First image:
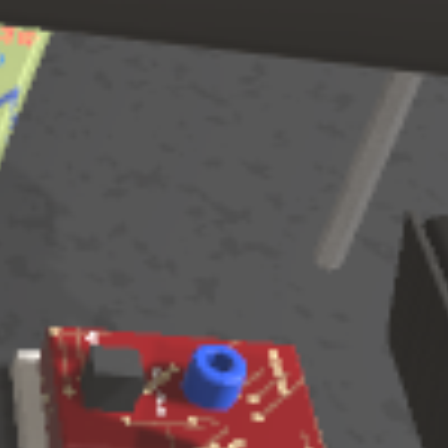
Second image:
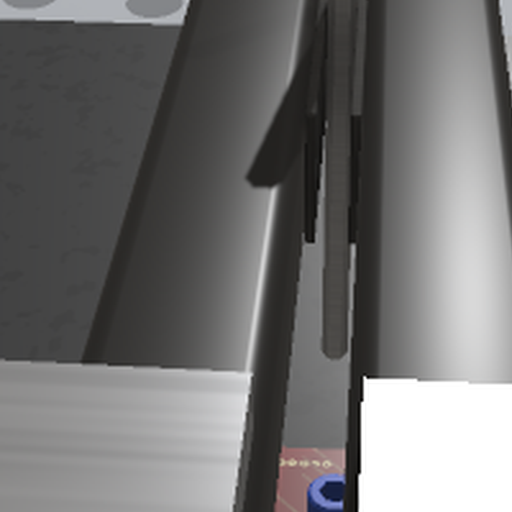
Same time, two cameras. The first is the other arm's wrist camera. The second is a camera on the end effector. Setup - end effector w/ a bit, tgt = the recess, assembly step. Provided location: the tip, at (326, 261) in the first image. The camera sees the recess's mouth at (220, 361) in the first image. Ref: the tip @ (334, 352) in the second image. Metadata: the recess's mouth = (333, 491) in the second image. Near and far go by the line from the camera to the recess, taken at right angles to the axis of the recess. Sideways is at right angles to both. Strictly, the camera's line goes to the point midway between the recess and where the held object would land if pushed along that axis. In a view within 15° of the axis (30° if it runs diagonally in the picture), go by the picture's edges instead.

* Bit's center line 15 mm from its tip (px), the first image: (373, 149)
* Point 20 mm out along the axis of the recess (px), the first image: (271, 225)
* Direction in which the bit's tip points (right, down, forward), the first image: [-0.15, 0.71, 0.69]
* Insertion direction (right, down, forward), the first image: [-0.15, 0.71, 0.69]
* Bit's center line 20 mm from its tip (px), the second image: (337, 217)
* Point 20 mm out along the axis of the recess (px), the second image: (336, 366)
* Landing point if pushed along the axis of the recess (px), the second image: (332, 446)
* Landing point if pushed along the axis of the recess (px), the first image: (283, 364)

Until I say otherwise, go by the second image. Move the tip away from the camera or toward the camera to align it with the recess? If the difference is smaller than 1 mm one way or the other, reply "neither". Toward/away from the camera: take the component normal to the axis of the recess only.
Toward

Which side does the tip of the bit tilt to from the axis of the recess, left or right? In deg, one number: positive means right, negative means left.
-0.2

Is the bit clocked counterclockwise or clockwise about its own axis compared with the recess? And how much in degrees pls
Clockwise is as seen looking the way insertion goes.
Can't tell exactly from this view: probably between 26.0° clockwise and 6.0° counterclockwise. A closer look or another angle would help.
